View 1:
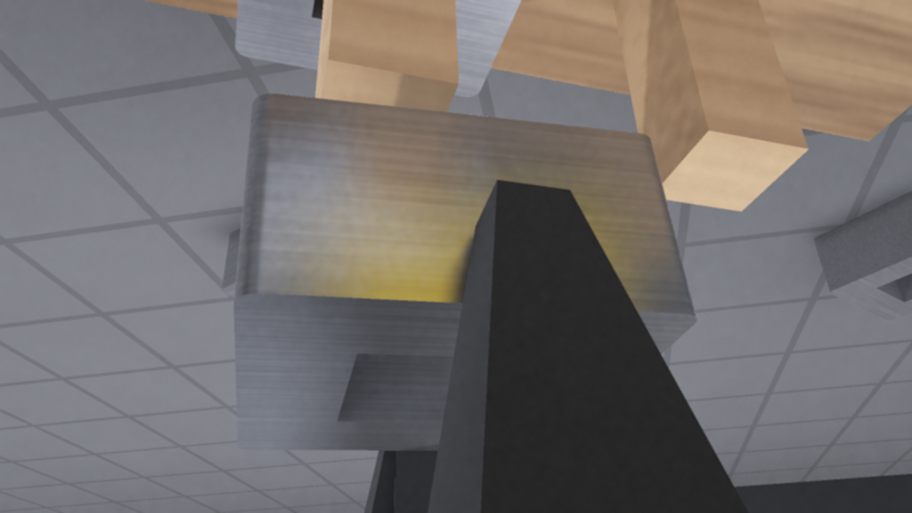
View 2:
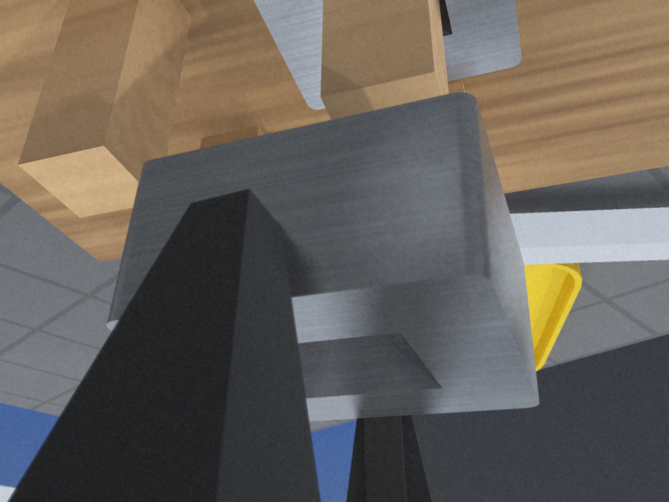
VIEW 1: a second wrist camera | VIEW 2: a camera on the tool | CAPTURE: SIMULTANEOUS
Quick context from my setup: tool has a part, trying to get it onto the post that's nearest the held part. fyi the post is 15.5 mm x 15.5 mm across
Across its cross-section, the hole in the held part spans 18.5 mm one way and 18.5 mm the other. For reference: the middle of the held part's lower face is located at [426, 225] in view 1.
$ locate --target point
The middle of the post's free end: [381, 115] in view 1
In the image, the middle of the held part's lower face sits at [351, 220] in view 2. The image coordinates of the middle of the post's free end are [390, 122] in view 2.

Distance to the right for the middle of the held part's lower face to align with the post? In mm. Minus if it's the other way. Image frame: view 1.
-6
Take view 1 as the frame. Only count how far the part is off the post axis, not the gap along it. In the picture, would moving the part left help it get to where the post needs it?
Yes
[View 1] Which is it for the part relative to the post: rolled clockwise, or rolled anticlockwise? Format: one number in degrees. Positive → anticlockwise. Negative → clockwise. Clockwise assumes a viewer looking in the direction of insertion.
3
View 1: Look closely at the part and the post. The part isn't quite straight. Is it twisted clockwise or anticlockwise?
anticlockwise
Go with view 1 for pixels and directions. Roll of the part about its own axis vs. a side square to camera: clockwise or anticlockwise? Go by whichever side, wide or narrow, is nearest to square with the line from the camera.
clockwise
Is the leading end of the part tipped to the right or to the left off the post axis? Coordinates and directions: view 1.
left
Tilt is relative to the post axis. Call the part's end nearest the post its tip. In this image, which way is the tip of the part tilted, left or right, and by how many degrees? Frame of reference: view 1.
Left, 2 degrees
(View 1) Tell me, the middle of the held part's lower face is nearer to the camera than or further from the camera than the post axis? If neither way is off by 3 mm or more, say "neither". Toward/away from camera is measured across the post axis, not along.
neither
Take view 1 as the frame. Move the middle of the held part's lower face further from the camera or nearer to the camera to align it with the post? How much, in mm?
1 mm nearer
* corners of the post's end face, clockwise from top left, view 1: [328, 59], [458, 84], [426, 162], [311, 144]
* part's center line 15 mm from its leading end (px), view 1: [433, 343]
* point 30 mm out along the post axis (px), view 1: [375, 335]
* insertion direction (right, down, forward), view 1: [-0.03, -0.86, 0.51]
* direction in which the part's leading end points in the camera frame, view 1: [-0.07, -0.86, 0.51]
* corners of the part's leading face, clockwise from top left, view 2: [135, 161], [473, 85], [525, 268], [279, 299]
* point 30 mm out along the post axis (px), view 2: [398, 316]
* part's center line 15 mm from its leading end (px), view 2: [347, 326]
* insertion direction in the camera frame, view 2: [0.01, -0.86, 0.51]
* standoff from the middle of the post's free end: 15 mm
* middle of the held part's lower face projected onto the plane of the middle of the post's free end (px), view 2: [351, 130]
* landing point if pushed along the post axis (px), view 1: [425, 123]
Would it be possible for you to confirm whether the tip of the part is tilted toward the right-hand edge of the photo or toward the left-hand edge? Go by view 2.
It is tilted toward the right-hand edge.
